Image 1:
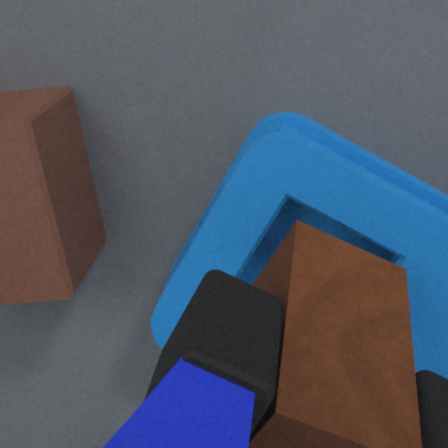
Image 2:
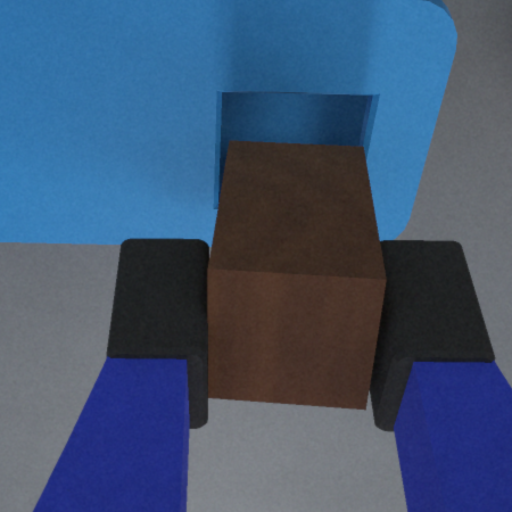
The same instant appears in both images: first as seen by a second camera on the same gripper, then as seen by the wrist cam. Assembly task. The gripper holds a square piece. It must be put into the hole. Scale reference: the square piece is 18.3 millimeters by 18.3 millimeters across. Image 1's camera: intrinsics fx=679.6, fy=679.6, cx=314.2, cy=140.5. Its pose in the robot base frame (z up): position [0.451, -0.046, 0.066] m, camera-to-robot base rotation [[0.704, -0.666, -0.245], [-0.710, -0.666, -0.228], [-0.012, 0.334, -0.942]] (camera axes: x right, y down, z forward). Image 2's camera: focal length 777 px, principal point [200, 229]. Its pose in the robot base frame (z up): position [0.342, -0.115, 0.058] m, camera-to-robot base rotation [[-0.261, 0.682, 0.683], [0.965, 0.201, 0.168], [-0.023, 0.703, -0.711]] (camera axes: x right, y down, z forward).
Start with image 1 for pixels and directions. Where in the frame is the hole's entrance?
[312, 278]
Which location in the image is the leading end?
[322, 284]
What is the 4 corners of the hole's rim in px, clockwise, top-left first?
[287, 199], [400, 258], [334, 352], [226, 298]
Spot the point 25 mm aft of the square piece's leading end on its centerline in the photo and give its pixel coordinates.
[314, 432]
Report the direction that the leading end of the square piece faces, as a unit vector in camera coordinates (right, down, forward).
[0.05, -0.54, 0.84]
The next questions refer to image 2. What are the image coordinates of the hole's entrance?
[290, 155]
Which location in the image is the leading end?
[291, 201]
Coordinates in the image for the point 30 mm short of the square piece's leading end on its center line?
[290, 335]
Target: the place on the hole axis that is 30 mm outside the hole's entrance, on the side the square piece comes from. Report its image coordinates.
[306, 316]
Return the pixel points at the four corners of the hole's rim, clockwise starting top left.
[222, 95], [373, 98], [351, 208], [218, 206]
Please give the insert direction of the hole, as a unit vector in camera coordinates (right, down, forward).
[0.02, -0.70, 0.71]
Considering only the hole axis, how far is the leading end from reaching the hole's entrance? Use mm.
6 mm
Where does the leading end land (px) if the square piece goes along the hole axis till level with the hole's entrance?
[289, 172]
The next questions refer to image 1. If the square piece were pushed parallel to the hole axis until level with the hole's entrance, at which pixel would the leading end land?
[322, 263]
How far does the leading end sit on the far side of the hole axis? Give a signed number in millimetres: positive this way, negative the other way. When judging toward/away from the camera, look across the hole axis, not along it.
-3
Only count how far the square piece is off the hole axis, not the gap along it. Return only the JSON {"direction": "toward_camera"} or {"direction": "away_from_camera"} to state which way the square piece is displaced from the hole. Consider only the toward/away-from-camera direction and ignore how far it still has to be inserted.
{"direction": "toward_camera"}
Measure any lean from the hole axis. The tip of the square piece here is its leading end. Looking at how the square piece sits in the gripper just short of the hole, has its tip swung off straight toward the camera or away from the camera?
Its tip has swung 13° toward the camera.
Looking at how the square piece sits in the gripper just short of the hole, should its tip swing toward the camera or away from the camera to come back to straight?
Its tip should swing 13° away from the camera.
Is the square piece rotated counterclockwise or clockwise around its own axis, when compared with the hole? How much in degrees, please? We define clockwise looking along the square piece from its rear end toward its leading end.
Counterclockwise, 1°
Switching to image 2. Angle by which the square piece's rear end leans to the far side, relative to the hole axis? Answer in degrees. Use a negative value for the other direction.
-13
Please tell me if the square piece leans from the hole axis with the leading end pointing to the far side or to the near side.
Far side
